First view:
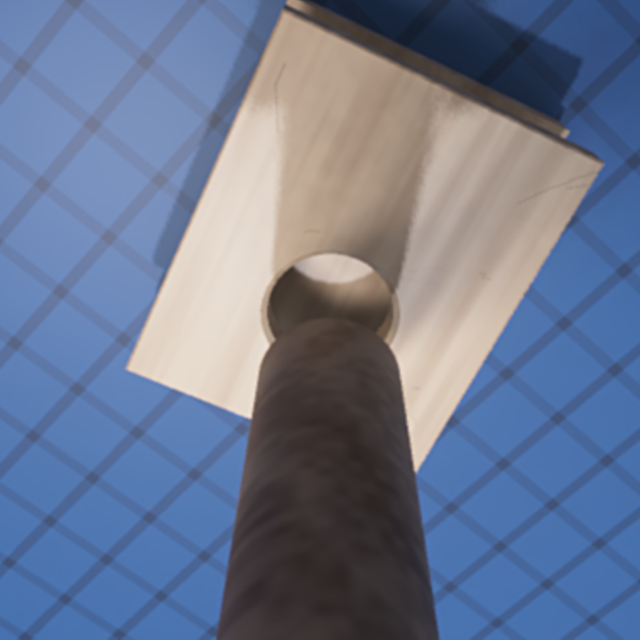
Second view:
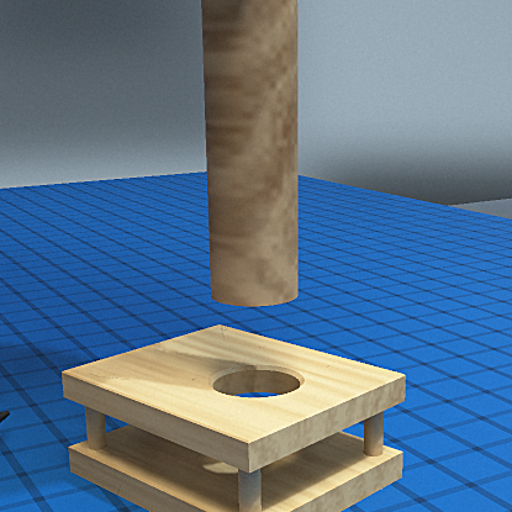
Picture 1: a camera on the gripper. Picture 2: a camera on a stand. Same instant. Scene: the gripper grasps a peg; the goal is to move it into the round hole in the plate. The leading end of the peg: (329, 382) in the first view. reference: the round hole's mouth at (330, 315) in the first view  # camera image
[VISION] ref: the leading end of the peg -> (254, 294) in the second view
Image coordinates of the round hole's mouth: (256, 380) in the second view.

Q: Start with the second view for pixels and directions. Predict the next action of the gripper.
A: It's lined up and straight, so push it straight in.
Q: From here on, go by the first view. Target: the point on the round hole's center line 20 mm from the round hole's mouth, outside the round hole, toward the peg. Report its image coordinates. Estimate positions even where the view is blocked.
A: (330, 375)
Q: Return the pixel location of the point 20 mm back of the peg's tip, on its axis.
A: (328, 466)
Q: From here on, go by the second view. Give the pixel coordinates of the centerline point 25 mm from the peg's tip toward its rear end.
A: (252, 190)
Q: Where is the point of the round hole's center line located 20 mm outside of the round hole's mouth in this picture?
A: (254, 302)
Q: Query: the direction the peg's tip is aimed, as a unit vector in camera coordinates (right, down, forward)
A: [0.01, 0.95, 0.32]
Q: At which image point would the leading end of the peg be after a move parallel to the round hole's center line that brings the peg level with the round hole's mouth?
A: (256, 380)
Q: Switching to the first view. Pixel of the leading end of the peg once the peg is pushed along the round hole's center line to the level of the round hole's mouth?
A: (329, 315)
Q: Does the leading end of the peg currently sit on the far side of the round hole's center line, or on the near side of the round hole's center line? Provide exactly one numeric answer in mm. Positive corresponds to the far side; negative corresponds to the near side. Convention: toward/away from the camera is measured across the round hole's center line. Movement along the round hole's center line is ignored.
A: 0.0
